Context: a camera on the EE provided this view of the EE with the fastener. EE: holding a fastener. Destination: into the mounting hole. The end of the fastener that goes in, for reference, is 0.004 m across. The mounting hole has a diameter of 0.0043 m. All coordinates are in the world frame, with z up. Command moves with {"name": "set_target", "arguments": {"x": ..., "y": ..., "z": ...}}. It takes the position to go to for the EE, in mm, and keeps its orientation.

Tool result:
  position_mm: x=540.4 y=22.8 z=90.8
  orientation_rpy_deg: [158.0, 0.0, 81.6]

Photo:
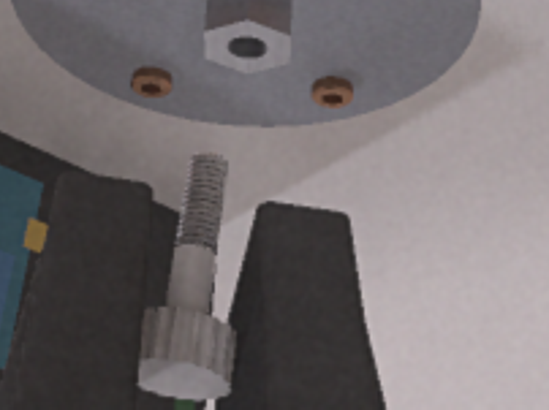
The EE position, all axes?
x=540.4 y=22.8 z=90.8
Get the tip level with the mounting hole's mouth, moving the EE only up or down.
{"name": "set_target", "arguments": {"x": 540.4, "y": 22.8, "z": 79.2}}
